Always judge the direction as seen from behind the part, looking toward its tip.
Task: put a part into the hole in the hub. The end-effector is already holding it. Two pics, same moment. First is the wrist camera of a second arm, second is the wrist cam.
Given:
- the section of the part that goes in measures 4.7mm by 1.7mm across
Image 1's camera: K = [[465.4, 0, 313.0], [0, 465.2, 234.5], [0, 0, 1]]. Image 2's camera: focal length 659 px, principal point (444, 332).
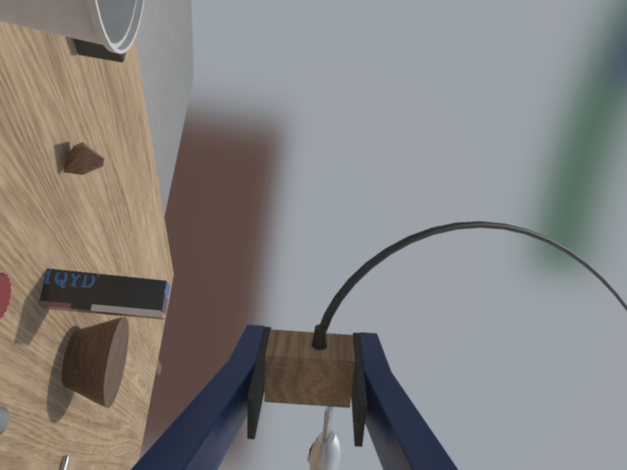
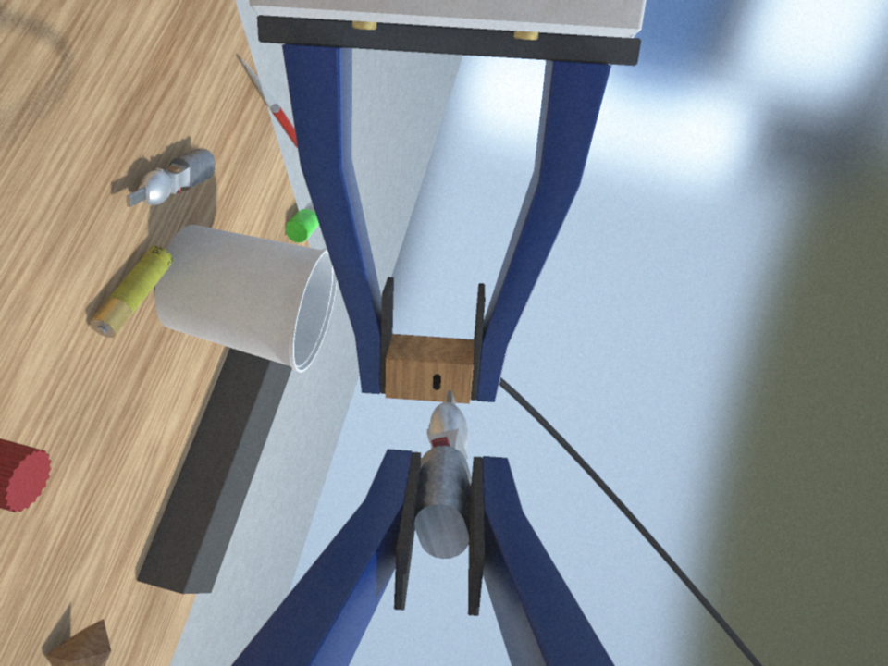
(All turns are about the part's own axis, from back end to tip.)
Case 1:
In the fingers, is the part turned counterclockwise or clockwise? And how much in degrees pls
counterclockwise, 19°
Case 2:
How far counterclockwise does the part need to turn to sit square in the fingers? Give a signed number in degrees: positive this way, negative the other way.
-19
